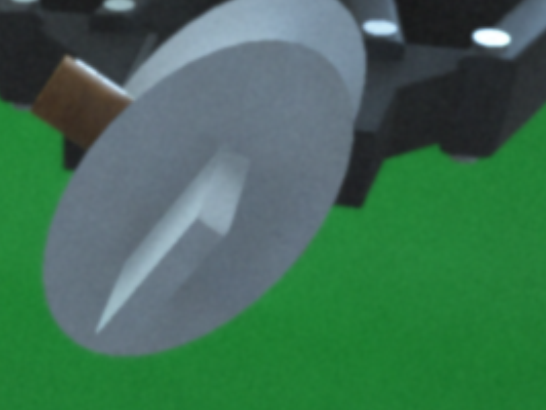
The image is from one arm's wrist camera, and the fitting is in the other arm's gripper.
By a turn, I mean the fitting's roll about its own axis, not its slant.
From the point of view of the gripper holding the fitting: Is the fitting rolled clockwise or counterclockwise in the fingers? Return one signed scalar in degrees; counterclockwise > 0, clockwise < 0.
30
